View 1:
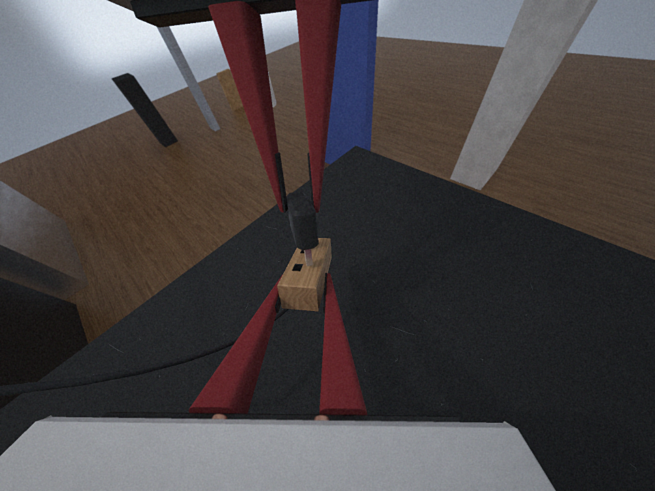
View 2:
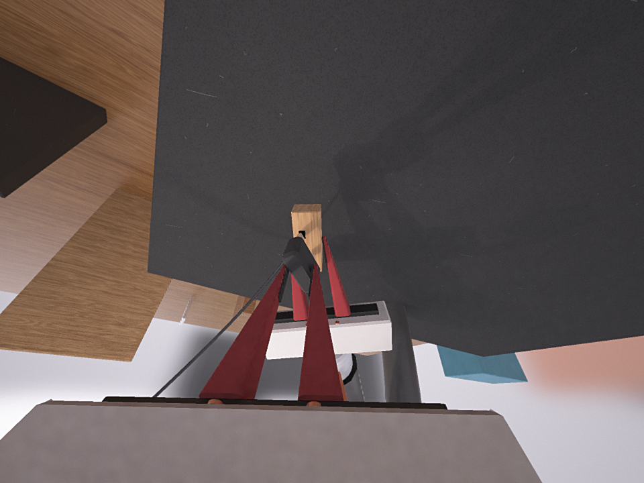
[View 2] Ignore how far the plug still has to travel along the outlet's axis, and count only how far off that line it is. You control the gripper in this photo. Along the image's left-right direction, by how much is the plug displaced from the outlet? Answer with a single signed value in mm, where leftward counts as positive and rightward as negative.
-3.3 mm

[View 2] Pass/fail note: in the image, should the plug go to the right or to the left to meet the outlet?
To the left

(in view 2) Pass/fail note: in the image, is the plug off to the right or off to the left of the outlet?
Off to the right

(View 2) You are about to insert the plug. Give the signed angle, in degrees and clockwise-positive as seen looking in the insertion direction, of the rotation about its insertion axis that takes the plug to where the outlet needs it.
+24°

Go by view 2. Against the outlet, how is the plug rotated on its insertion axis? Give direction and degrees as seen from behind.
Anticlockwise 24°

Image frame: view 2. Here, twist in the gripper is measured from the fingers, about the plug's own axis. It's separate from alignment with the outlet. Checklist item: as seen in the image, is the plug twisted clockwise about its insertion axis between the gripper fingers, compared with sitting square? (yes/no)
No

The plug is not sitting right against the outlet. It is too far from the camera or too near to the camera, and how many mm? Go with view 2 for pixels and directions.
Too near to the camera, by 1.6 mm.
